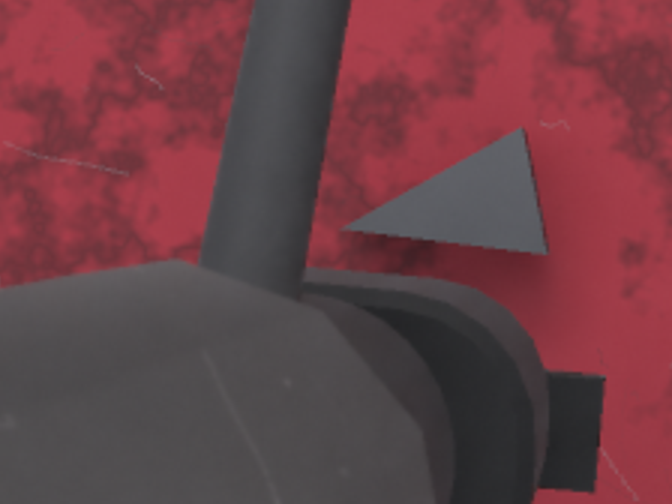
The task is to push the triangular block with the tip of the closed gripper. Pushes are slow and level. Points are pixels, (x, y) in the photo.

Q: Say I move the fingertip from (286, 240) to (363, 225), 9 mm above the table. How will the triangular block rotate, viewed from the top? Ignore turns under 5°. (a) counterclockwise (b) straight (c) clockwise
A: b
